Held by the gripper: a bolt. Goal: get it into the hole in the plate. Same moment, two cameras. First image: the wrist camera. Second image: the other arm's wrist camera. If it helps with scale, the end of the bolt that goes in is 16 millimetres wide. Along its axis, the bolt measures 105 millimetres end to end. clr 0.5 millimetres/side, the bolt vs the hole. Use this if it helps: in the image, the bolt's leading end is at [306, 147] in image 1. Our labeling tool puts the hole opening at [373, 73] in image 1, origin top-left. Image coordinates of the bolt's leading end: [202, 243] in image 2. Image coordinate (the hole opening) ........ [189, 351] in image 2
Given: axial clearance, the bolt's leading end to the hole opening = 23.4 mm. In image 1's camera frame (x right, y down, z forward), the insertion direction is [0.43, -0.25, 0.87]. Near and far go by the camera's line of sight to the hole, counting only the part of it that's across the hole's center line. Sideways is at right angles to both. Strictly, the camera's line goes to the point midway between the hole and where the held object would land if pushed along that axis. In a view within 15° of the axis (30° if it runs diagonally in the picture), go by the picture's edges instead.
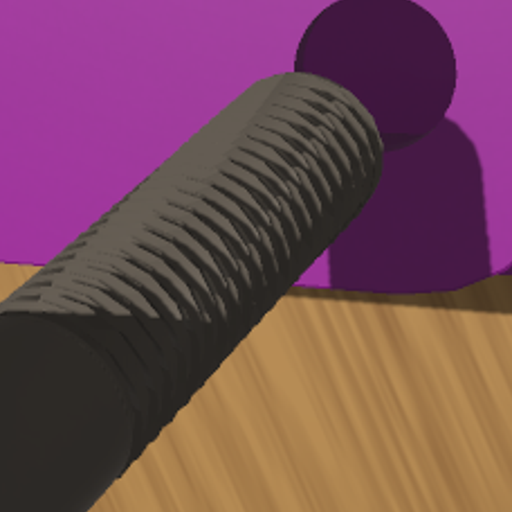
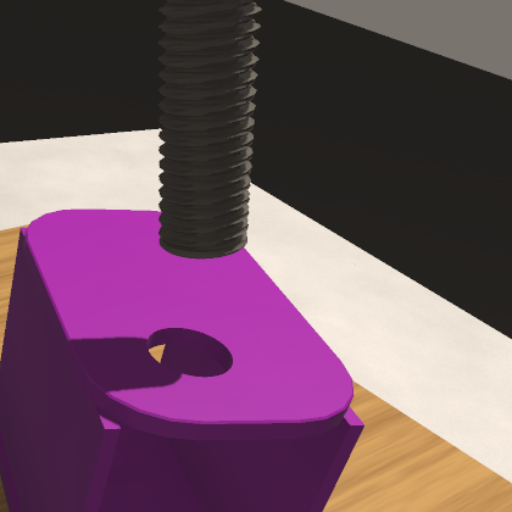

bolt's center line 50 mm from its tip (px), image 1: [58, 389]
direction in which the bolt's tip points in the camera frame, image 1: [0.53, -0.41, 0.74]
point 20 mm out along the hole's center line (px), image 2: [216, 263]
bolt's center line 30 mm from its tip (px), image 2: [207, 74]
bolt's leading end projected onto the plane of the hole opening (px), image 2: [171, 347]
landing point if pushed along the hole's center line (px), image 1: [360, 103]
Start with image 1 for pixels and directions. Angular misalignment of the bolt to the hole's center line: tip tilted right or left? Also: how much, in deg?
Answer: right, 7.4°
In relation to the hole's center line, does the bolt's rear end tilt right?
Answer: no
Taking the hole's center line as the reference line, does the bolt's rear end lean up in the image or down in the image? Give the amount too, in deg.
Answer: down, 11.1°
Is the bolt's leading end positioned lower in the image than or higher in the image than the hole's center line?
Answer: lower
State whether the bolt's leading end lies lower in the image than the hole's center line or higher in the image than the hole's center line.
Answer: lower
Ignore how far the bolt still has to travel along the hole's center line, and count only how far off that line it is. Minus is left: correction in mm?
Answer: 1 mm
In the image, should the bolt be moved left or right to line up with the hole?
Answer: Right
